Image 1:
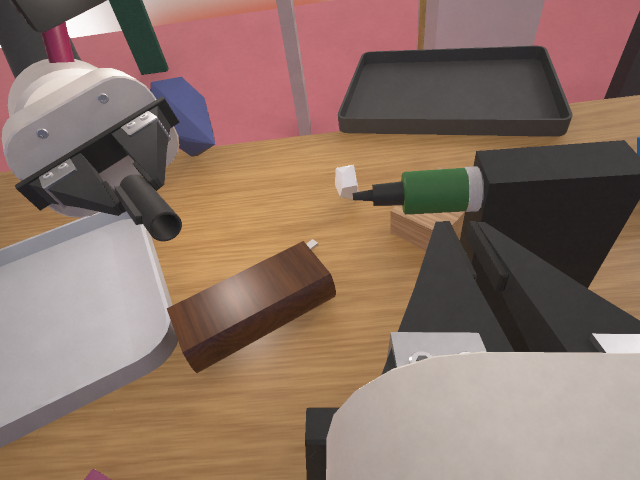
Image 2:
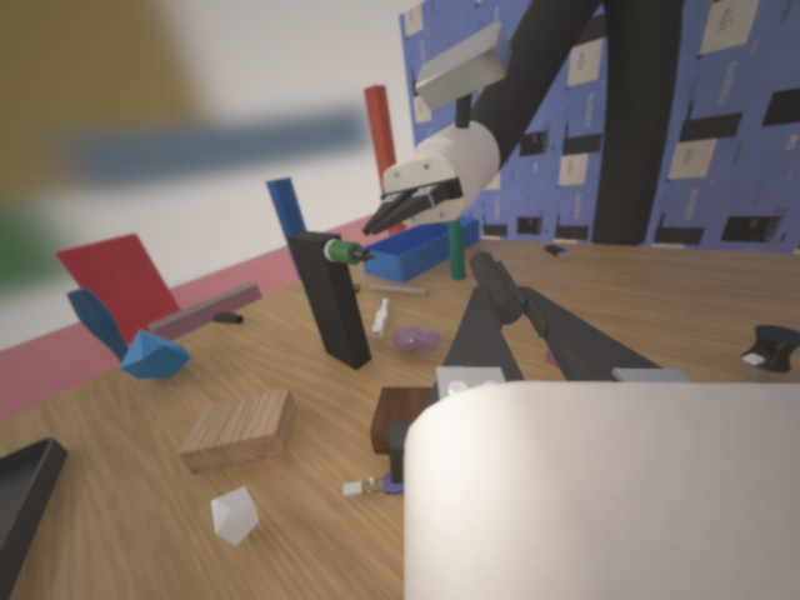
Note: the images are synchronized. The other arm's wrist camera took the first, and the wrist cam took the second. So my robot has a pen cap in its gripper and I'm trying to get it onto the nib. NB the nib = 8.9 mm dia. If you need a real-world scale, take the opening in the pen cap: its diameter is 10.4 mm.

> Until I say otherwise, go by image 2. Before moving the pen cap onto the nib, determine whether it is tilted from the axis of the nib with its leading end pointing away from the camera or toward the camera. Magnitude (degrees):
away, 44 deg
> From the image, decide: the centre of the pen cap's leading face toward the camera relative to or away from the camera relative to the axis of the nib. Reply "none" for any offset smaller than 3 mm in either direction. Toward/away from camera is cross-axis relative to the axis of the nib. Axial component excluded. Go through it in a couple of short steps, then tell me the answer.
Image 2: leading end at (481, 262), nib at (373, 256)
Image 1: leading end at (166, 227), nib at (352, 196)
Let g be the gap along the axis, d the offset away from image 2's camera, and s the offset downward in image 2
s ≈ -6.0 mm
In image 2 it looks 54.7 mm out along the axis: 0.67 g + 0.74 d + 0.02 s = 54.7
In image 1 it looks 70.0 mm out along the axis: 1.0 g + 0.01 d - 0.03 s = 70.0
Solving: g = 69.7 mm, d = 11.0 mm
So: away
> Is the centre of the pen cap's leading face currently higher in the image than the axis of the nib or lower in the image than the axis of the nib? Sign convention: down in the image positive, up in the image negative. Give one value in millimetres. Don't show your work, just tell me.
-6.0
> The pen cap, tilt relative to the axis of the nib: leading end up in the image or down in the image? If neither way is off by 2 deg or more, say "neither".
up
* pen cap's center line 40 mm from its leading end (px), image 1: (136, 190)
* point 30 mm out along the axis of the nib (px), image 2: (408, 262)
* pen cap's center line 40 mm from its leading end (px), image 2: (503, 306)
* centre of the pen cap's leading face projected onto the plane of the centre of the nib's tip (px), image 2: (386, 249)
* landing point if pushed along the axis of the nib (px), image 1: (353, 216)
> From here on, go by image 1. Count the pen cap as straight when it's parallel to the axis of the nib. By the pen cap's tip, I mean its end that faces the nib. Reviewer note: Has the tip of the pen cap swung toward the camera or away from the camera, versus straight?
The tip has swung 45° toward the camera.
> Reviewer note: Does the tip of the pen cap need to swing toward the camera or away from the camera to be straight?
The tip needs to swing 45° away from the camera.
